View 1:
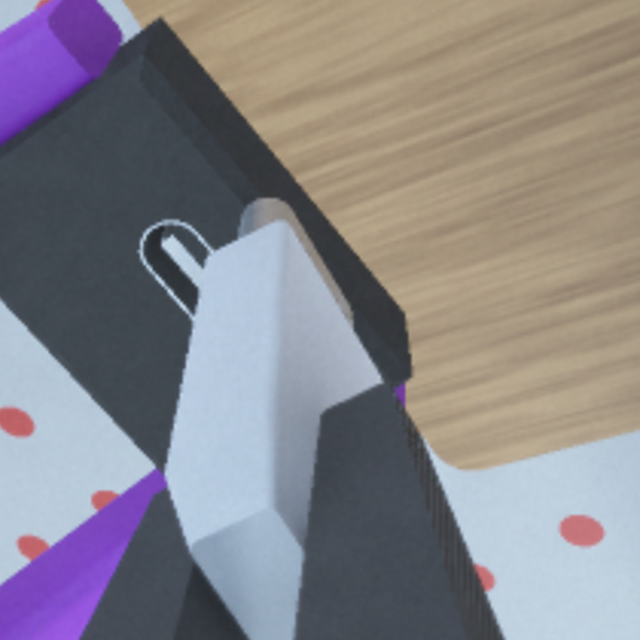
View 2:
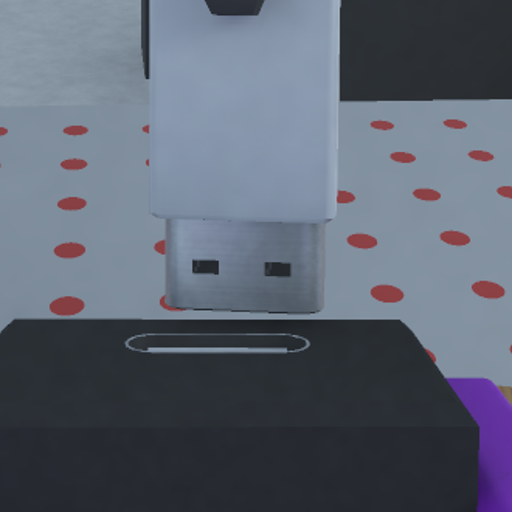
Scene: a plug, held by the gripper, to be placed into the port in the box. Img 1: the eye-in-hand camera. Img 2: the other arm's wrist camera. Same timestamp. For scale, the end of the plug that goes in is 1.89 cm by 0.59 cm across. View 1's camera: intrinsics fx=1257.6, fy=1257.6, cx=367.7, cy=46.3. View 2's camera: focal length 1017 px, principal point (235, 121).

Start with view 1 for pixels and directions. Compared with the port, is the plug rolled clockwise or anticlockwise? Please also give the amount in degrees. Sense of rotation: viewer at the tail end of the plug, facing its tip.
8.6 degrees clockwise
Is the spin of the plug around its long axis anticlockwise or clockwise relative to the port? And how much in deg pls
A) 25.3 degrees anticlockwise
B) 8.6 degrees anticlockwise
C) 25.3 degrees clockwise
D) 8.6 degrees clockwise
D
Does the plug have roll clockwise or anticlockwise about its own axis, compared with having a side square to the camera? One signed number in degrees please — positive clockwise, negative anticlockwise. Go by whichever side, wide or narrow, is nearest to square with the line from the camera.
-30.7
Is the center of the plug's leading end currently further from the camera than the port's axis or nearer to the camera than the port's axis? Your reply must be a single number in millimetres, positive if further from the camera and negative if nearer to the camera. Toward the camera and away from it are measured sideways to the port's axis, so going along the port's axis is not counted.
-4.5
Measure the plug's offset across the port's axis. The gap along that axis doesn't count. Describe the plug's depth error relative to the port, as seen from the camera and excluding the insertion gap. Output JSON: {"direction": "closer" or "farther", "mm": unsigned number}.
{"direction": "closer", "mm": 4.5}
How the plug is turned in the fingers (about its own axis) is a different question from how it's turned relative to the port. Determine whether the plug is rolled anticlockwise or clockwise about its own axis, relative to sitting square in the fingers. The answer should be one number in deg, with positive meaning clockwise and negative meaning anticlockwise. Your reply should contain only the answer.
0.0
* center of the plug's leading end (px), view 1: (297, 269)
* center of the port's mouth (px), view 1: (208, 292)
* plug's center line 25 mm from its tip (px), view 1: (292, 397)
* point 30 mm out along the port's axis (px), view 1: (179, 455)
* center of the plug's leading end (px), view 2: (243, 305)
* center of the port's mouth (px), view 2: (217, 343)
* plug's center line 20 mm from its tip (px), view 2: (245, 137)
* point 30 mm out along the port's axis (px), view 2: (219, 65)
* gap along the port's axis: 1.5 mm
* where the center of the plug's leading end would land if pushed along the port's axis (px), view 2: (243, 318)
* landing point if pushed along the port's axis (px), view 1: (297, 263)
